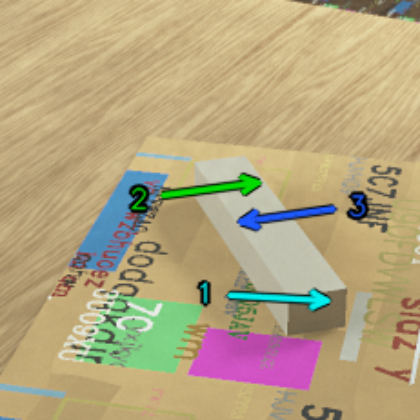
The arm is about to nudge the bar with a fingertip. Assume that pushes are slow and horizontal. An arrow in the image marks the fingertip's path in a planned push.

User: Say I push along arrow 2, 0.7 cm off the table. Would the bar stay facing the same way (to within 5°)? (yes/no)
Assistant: no
